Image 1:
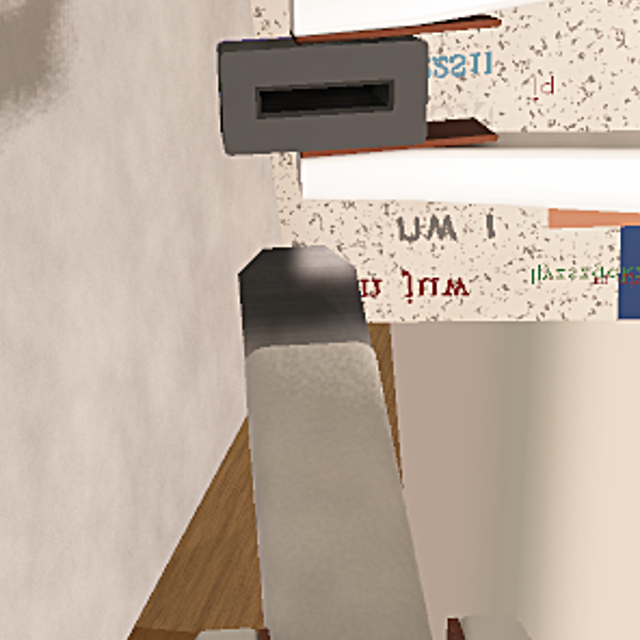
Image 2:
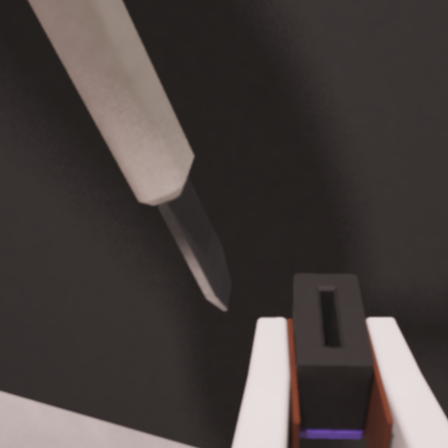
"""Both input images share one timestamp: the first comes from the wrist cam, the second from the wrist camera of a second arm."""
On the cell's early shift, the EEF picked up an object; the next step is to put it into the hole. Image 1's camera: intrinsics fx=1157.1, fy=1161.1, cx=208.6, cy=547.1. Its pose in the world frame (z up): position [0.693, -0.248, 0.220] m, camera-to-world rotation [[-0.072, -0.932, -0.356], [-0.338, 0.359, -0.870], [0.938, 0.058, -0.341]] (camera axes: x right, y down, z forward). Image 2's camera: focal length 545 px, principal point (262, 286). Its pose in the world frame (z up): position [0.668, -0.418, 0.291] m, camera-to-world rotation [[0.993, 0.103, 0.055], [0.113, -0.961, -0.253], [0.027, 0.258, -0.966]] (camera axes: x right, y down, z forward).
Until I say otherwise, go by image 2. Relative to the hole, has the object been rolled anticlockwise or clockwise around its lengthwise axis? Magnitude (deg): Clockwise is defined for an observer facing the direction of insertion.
0 degrees

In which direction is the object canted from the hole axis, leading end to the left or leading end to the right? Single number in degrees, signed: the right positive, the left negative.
20

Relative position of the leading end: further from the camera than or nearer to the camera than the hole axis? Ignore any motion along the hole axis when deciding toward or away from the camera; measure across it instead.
Further

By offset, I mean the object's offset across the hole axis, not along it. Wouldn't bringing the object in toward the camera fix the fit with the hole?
Yes

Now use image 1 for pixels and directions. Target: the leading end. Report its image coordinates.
(293, 249)

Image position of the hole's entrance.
(324, 99)

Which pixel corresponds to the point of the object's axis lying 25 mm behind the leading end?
(305, 334)

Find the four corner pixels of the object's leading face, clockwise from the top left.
(262, 248), (323, 244), (323, 250), (262, 253)

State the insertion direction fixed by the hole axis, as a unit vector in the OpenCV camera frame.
[-0.02, -0.47, 0.88]

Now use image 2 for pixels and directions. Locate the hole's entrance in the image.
(329, 314)

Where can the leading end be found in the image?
(227, 297)

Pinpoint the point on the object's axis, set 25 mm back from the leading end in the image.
(185, 213)

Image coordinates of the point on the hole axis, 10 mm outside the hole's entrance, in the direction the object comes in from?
(332, 280)

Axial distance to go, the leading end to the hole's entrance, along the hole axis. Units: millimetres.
0 mm

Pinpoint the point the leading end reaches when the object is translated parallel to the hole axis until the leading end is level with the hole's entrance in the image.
(227, 298)

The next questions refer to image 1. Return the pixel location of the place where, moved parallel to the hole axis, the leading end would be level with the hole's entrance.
(293, 248)

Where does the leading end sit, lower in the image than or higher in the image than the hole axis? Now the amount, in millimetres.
26 mm lower
